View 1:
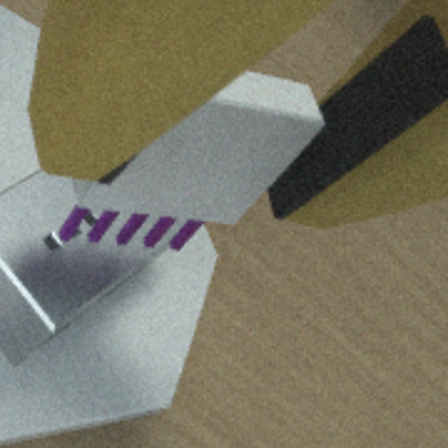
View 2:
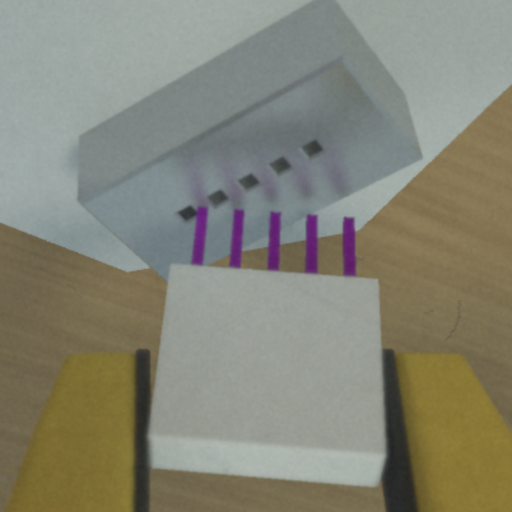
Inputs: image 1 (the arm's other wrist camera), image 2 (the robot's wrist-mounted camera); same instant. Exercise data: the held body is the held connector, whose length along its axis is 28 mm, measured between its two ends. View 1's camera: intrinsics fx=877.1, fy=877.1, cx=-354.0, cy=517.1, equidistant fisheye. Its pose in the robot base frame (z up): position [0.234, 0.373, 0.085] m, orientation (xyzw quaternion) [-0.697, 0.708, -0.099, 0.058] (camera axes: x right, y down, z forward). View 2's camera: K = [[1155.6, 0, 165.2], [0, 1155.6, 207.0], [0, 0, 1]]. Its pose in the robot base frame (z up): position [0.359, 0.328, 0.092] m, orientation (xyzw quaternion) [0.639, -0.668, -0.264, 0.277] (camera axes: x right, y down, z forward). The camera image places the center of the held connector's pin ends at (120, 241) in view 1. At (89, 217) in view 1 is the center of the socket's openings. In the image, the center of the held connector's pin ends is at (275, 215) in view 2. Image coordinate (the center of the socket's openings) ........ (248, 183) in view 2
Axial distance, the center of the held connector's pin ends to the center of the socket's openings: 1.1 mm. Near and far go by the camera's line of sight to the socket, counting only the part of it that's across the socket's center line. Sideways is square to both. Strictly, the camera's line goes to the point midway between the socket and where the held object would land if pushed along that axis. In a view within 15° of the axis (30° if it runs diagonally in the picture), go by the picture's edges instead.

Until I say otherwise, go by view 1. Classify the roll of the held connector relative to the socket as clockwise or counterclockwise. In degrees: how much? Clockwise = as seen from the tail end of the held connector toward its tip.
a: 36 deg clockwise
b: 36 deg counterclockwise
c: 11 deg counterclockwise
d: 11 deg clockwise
a

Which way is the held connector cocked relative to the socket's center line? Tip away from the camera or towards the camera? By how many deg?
6 deg away

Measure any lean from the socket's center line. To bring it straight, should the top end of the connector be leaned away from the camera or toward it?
Lean it 6 degrees away from the camera.

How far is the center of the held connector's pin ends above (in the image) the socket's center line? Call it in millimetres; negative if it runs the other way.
-4.2

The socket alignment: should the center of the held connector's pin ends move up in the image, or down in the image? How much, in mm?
4.2 mm up

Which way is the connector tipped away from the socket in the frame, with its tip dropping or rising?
dropping
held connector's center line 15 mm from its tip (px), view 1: (178, 165)
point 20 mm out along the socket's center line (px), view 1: (185, 112)
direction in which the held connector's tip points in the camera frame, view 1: [0.08, 0.22, 0.97]
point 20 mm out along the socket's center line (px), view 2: (269, 350)
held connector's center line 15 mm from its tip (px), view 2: (269, 337)
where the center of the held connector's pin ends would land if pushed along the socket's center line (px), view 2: (274, 207)
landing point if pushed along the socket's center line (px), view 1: (115, 246)
